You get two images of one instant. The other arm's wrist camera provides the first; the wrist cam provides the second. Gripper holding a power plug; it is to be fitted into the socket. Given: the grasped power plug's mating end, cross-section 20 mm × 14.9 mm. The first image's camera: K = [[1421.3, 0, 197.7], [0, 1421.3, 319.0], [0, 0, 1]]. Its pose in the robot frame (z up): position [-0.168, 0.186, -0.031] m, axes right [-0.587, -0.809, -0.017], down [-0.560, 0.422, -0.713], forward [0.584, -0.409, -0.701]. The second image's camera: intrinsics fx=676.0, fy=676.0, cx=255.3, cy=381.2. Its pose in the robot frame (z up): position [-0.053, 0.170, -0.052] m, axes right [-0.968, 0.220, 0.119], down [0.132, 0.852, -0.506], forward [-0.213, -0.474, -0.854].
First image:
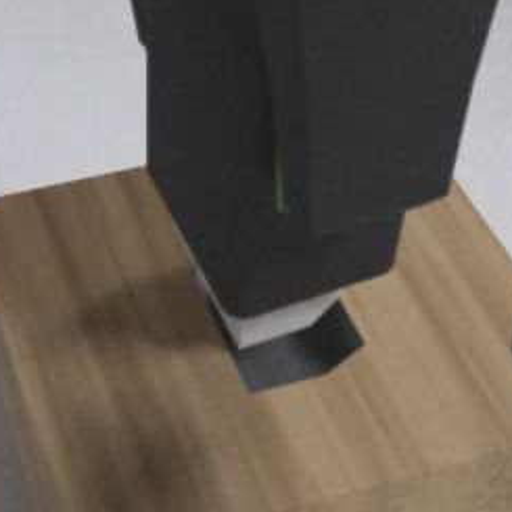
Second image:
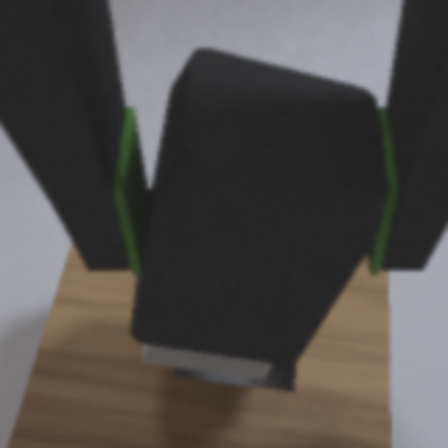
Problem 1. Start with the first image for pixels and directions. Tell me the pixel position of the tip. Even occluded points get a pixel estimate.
(262, 268)
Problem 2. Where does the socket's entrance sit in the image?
(282, 318)
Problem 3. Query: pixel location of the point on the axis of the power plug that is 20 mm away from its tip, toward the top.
(273, 152)
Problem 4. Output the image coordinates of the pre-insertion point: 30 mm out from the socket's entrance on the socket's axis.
(289, 111)
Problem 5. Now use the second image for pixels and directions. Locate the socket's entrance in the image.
(239, 346)
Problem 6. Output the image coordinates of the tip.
(206, 333)
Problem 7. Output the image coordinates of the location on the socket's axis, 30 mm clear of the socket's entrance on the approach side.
(261, 224)
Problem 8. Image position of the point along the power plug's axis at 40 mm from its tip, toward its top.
(275, 155)
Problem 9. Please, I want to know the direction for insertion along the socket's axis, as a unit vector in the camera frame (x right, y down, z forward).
[-0.12, 0.51, 0.85]
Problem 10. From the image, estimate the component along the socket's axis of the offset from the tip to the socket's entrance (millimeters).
2.9 mm
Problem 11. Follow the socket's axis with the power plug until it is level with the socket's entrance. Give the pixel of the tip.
(205, 343)
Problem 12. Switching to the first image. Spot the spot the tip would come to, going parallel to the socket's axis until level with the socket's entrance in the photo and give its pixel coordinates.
(261, 286)
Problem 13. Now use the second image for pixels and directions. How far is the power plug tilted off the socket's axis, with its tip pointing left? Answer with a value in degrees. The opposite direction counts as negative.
+8.8
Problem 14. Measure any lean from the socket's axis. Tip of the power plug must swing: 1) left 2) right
2
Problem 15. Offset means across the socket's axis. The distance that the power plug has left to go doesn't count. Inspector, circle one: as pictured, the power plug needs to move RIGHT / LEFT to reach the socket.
Right
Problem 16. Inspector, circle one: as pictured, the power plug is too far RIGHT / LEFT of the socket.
Left
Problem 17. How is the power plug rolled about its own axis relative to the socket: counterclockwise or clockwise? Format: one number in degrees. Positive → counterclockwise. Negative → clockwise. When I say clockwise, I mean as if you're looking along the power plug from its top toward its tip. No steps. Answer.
+5.3
